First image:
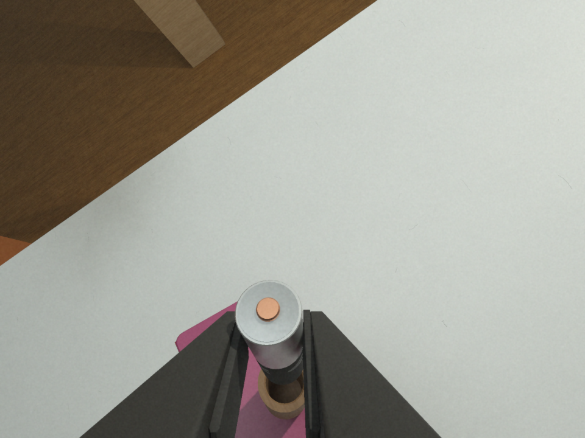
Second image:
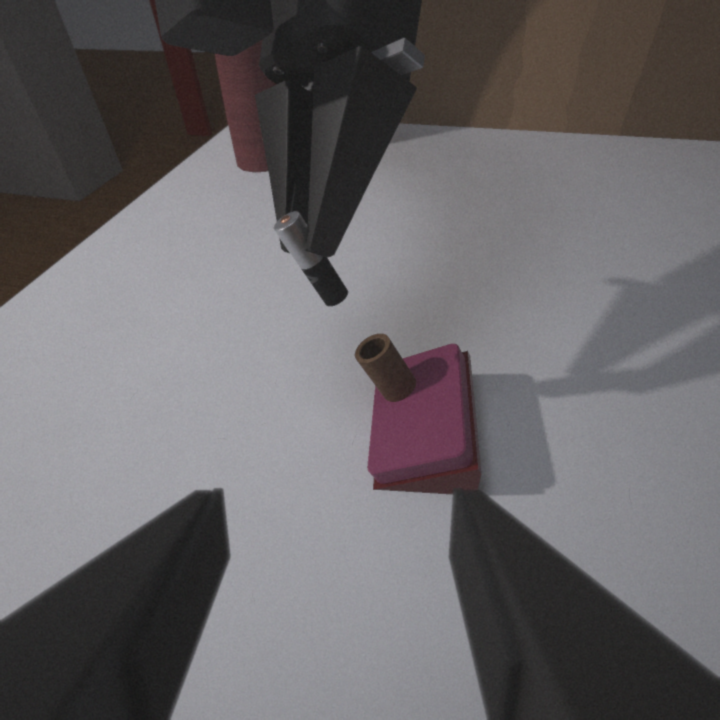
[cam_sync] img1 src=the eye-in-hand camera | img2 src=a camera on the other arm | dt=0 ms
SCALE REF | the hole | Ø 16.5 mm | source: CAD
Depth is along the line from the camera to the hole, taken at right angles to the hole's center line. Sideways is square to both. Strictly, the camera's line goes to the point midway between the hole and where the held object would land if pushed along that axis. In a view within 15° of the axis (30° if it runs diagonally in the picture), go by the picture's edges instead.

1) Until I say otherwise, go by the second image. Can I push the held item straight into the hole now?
Yes. It's lined up and straight, so guide it straight in.
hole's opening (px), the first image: (284, 381)
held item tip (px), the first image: (282, 361)
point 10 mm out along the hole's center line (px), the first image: (284, 377)
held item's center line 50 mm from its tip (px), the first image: (268, 310)
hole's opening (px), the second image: (372, 347)
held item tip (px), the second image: (336, 297)
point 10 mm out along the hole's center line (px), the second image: (363, 336)
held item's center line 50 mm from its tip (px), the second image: (285, 220)
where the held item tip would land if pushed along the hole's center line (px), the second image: (371, 347)
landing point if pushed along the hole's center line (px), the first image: (285, 381)
